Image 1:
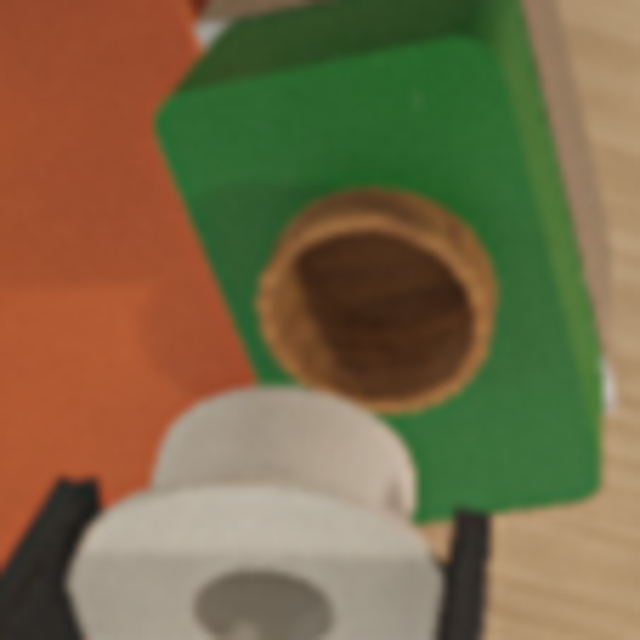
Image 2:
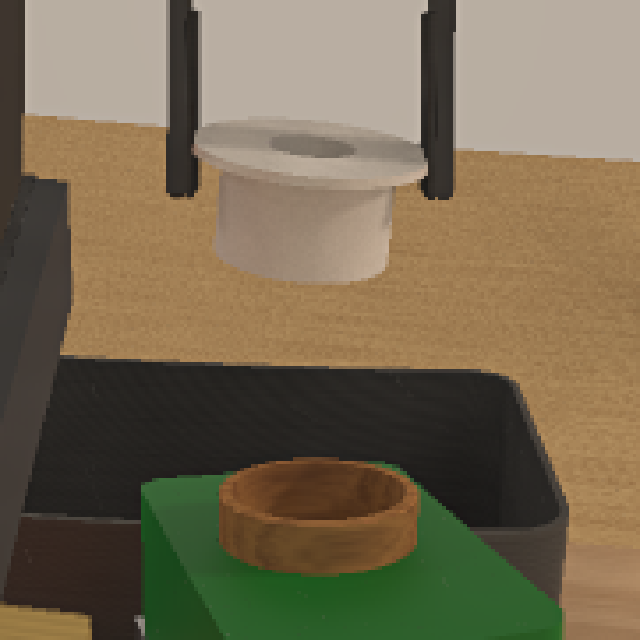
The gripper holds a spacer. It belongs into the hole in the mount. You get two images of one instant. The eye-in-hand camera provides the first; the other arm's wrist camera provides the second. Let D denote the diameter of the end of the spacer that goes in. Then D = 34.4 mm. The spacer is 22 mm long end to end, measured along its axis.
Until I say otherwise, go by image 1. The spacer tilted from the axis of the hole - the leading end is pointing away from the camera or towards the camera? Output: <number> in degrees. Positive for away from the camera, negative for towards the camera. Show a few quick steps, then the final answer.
Leading end at [287, 478]
20 mm back along its center line: [267, 598]
If it were straight, that would be at [251, 583]
The difference has a component of 11.5 px away from the camera
At about 5.69 px/mm, that's 11.5 / 5.69 = 2.0 mm
Its tail end leans asin(2.0 / 20) = 6° that way, so its leading end points towards the camera
=> -6

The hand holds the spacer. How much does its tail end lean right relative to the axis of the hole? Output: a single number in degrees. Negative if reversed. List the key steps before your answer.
Leading end at [287, 478]
20 mm back along its center line: [267, 598]
If it were straight, that would be at [251, 583]
The difference has a component of 19.2 px right
At about 8.19 px/mm, that's 19.2 / 8.19 = 2.3 mm
Its tail end leans asin(2.3 / 20) = 7° that way, so its leading end points left
=> 7
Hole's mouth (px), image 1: [374, 320]
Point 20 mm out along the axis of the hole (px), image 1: [353, 387]
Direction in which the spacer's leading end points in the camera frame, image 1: [-0.03, -0.65, 0.76]
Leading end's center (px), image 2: [300, 254]
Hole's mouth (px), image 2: [318, 489]
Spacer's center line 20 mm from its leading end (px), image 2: [310, 157]
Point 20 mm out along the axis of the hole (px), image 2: [319, 396]
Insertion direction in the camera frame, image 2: [-0.01, 1.00, 0.00]
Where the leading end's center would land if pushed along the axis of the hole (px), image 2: [298, 482]
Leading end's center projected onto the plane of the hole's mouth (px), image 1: [350, 296]
